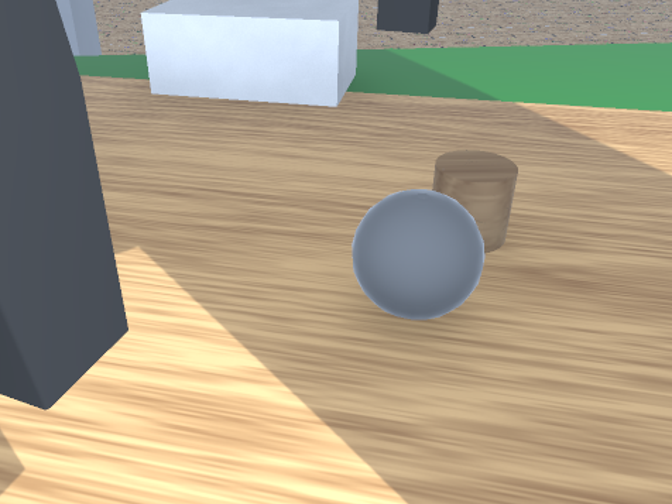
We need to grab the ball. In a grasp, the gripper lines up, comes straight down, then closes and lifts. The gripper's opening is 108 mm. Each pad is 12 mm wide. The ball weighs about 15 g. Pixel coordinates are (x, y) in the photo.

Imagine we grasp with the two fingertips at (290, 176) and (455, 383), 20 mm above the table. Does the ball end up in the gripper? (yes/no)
no
